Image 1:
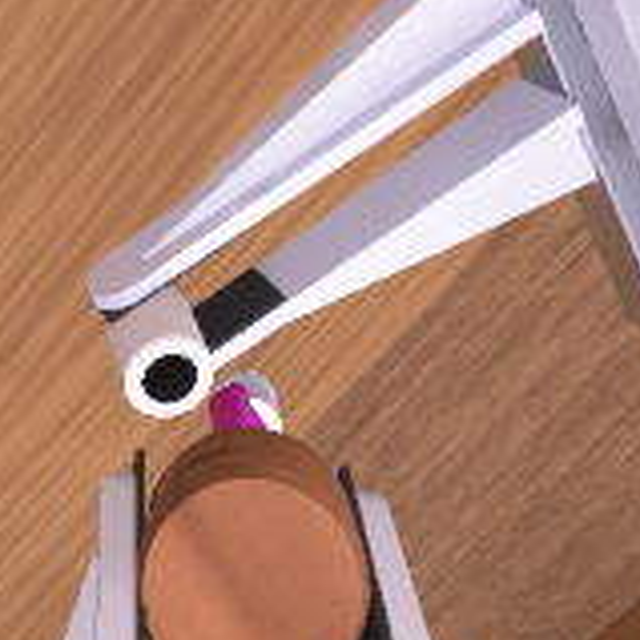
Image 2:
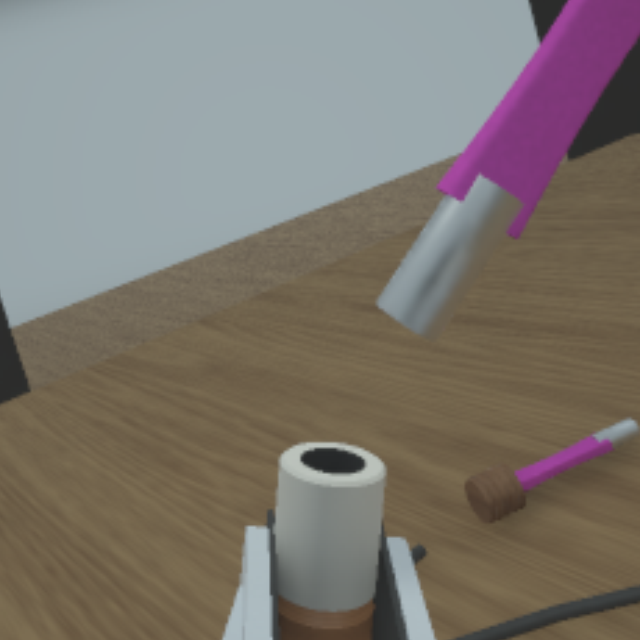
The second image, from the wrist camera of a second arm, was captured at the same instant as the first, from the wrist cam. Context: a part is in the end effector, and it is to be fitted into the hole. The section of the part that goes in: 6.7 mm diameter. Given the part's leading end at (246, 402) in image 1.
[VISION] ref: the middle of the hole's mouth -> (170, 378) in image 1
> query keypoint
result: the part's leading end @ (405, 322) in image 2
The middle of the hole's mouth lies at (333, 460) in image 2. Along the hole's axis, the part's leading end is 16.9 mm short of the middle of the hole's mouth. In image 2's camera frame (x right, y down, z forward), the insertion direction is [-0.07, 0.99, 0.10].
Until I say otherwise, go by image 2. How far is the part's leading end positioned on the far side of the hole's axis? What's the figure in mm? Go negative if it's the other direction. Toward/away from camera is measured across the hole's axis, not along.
-6.7
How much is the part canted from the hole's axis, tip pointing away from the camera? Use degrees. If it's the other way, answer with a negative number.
-7
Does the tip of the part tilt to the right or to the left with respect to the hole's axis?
Left
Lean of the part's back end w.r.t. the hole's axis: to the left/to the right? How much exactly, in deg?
Right, 28 degrees
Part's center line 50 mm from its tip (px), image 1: (250, 540)
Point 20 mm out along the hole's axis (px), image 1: (210, 487)
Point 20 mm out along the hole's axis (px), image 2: (349, 270)
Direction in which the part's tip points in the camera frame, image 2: [-0.54, 0.84, 0.03]
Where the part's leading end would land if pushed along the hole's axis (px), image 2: (389, 494)
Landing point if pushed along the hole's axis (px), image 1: (208, 318)
